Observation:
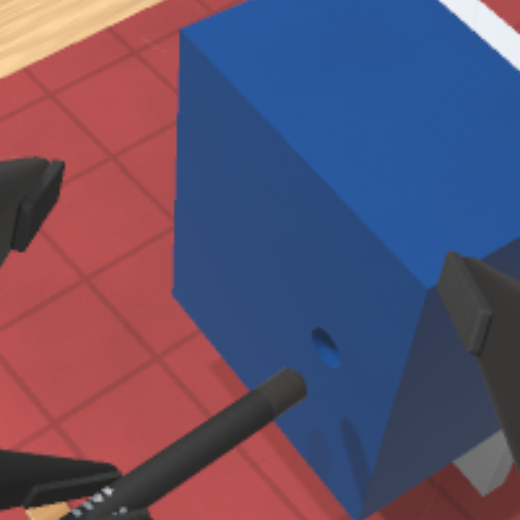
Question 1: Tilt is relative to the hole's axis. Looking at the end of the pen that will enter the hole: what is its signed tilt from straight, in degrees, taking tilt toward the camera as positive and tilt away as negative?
-5°
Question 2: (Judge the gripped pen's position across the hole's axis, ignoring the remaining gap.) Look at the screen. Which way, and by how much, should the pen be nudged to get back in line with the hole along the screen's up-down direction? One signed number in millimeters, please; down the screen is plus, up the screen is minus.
-2.9 mm
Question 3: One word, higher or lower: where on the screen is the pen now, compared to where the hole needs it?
lower
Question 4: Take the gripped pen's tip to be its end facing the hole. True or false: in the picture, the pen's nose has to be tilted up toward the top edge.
False
